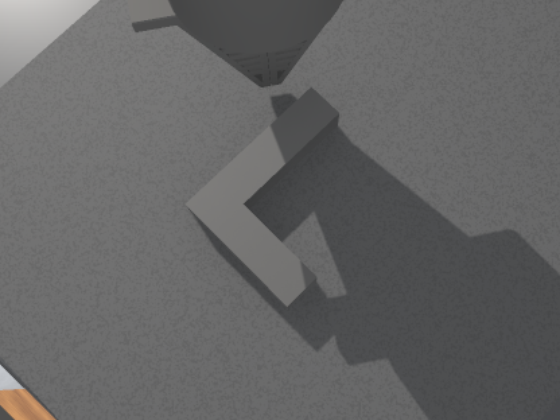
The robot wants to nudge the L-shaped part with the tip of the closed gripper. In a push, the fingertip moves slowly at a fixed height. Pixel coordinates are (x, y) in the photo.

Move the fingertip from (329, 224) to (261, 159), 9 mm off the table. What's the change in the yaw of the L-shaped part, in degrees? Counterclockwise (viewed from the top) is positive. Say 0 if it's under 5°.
13
